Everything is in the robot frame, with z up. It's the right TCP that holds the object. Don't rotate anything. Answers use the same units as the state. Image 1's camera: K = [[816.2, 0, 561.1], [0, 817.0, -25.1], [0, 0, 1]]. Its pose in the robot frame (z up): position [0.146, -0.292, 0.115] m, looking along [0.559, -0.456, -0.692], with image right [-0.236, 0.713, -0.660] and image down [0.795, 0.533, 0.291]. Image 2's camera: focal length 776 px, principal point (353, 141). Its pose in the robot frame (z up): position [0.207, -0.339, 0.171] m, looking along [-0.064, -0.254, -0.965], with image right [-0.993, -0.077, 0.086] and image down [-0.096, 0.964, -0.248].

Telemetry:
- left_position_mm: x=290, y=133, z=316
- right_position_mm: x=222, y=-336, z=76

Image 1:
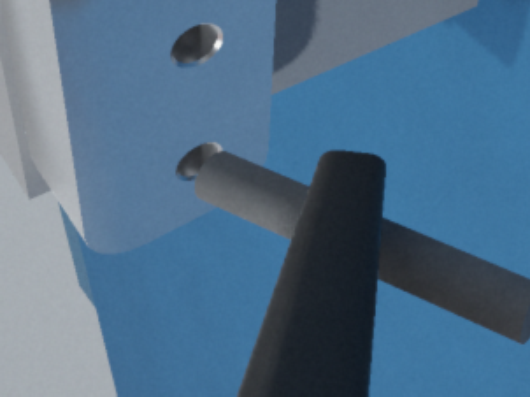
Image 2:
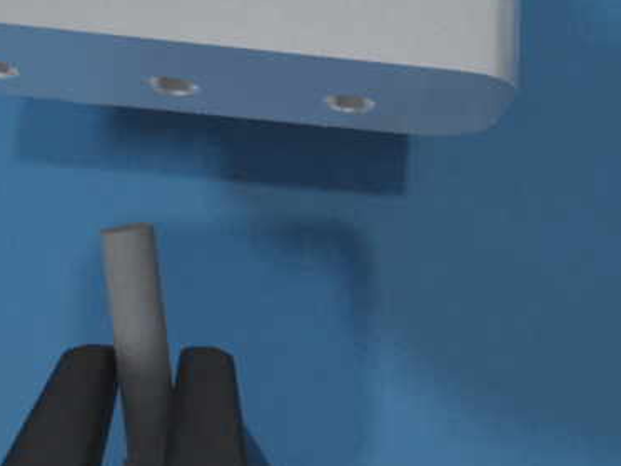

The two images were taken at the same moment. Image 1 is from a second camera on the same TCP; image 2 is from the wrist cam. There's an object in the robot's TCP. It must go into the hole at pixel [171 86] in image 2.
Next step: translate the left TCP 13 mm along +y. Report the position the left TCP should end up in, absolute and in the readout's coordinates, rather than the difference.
x=290, y=146, z=316
